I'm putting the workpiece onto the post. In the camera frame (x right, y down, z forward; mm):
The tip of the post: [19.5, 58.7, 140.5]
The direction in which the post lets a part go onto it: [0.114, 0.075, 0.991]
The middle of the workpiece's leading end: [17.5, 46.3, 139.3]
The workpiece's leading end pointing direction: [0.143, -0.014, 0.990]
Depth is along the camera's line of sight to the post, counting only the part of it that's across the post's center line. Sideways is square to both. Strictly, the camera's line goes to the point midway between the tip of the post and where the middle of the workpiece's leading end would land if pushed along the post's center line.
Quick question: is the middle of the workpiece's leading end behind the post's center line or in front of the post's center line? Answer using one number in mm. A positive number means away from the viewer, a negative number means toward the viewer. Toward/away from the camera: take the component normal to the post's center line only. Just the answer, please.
-12.4
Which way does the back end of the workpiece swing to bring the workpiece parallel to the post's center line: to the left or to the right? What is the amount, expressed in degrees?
2° right
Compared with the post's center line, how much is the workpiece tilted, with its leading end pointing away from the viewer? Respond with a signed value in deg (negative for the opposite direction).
-5
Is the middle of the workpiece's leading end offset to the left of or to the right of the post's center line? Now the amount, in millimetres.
1.1 mm left
